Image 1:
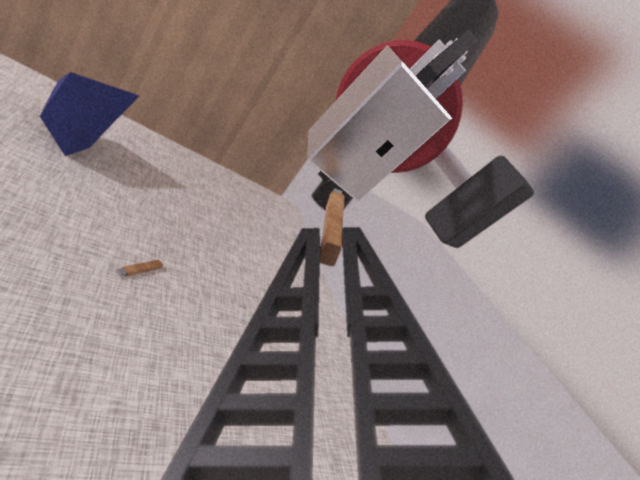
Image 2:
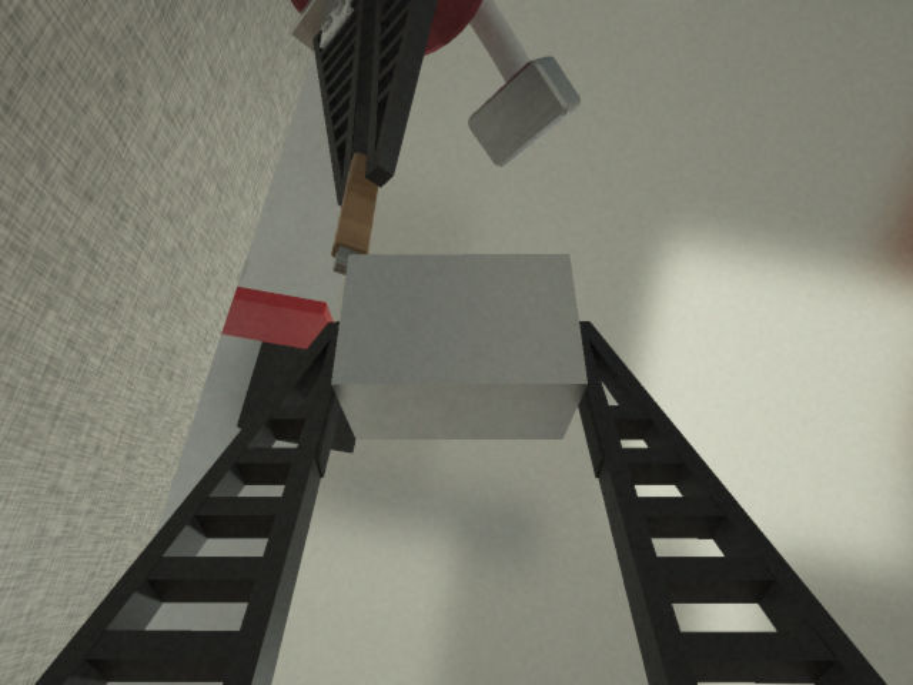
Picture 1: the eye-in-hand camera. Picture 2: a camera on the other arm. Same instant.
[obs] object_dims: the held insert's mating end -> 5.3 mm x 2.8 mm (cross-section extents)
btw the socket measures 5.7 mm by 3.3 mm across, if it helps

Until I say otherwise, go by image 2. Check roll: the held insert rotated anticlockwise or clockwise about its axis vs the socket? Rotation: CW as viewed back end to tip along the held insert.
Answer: Anticlockwise

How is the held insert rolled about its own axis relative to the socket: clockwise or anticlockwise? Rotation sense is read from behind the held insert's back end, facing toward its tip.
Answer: Anticlockwise

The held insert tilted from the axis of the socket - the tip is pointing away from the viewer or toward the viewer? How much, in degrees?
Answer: 7 degrees toward

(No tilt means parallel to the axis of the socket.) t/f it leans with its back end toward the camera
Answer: false

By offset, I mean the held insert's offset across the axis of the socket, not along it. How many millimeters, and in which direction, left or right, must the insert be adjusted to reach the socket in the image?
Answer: 23 mm, right

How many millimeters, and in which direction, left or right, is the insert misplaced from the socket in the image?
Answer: 23 mm, left

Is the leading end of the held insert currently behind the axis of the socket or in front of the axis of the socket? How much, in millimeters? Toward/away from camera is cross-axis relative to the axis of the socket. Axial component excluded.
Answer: 4 mm behind

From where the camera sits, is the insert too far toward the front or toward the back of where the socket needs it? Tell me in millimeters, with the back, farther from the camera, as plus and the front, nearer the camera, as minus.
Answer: +4 mm

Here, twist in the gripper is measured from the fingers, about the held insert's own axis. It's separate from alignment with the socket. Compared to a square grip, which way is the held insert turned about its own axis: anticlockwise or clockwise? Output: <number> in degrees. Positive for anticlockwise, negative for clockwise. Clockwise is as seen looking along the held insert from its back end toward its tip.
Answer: -18

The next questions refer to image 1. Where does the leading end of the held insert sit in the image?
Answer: x=335, y=196

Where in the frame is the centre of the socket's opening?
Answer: x=384, y=148

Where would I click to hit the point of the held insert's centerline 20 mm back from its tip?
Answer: x=333, y=222

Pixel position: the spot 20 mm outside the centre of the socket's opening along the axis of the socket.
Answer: x=394, y=175

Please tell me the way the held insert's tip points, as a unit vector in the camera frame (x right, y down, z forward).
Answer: [0.08, -0.52, 0.85]

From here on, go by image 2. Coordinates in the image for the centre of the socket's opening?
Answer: x=457, y=278

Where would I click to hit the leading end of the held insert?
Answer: x=346, y=270

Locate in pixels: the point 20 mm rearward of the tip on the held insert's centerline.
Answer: x=357, y=210

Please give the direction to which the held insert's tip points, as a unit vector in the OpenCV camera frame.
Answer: [-0.01, 0.79, -0.62]

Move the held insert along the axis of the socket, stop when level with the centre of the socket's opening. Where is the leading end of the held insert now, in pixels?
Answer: x=345, y=281

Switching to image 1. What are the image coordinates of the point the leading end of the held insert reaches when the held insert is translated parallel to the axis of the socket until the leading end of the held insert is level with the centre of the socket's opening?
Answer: x=335, y=192
